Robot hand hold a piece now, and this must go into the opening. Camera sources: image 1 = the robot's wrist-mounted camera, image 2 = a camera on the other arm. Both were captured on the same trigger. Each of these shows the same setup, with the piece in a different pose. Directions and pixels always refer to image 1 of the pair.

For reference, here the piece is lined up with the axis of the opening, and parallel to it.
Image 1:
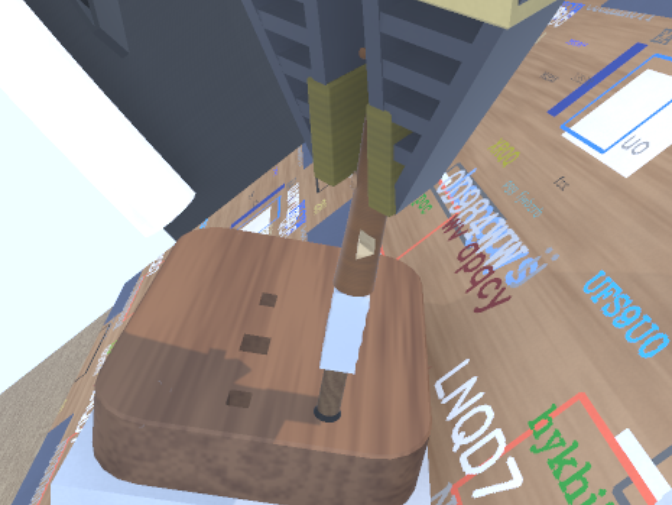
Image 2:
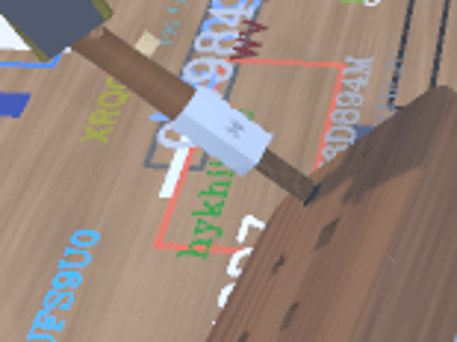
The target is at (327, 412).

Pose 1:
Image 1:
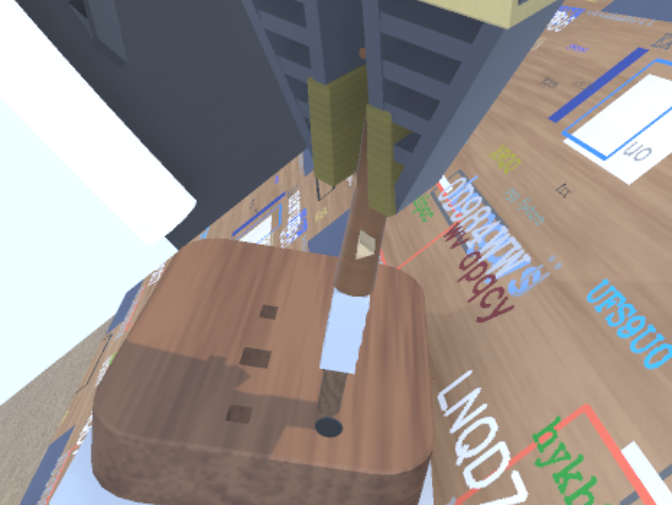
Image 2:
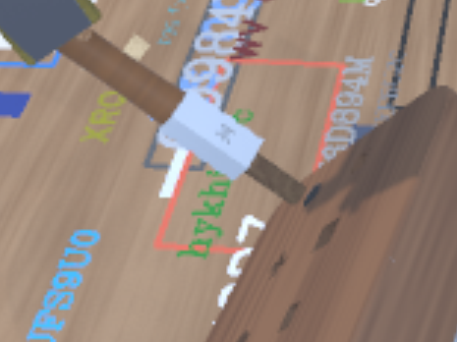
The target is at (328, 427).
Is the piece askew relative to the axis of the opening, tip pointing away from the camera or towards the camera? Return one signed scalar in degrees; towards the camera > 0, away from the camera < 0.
0

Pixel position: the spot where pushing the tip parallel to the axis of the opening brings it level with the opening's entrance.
(326, 417)

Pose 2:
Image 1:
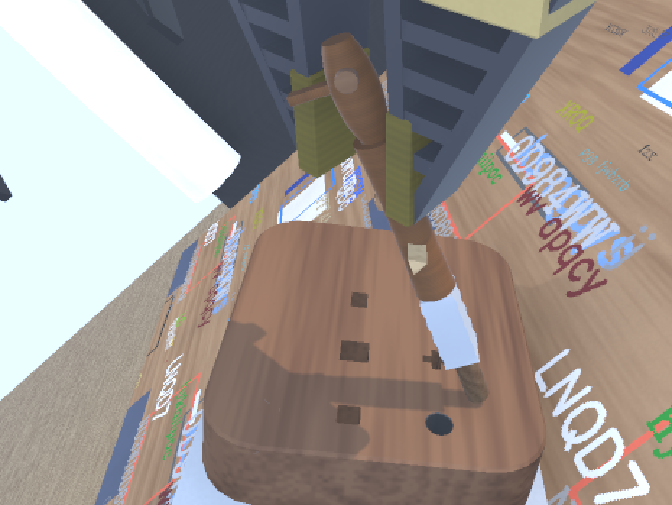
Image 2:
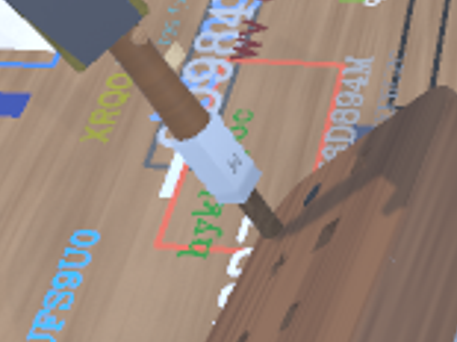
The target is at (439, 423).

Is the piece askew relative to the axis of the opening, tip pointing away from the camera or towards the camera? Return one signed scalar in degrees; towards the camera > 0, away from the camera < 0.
-9

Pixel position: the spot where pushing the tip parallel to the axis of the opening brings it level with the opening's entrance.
(476, 400)

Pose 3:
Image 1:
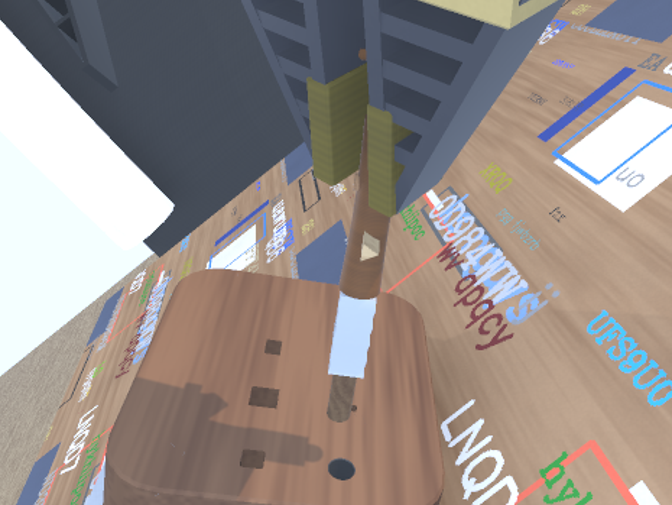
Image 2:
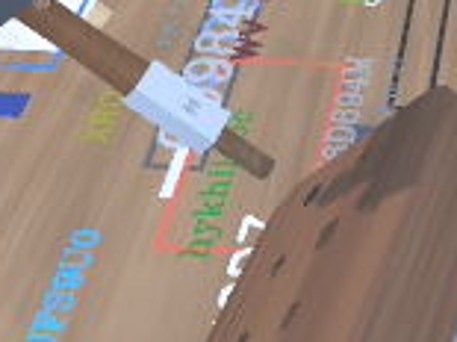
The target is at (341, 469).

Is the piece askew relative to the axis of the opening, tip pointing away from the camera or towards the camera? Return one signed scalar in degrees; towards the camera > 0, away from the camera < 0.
1

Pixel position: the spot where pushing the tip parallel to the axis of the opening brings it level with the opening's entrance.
(329, 455)

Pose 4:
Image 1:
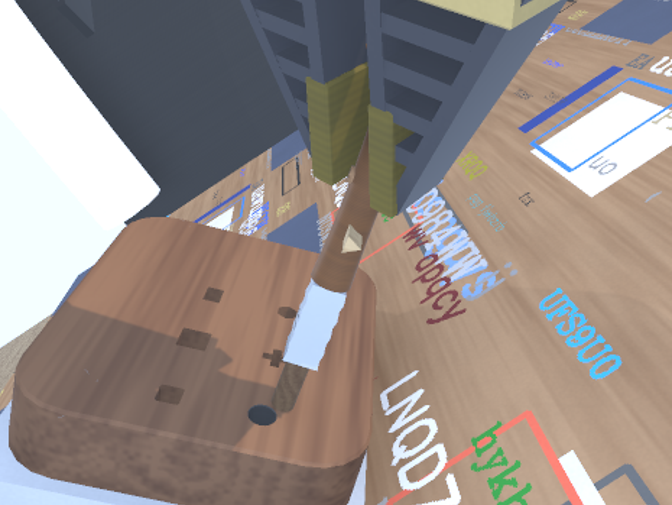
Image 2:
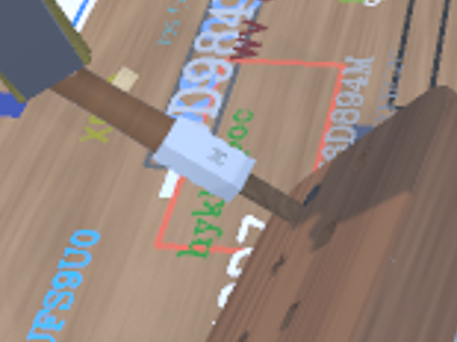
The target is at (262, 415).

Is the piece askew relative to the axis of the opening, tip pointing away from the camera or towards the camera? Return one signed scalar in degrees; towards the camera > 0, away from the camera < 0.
1

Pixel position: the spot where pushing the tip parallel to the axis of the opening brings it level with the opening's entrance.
(281, 405)
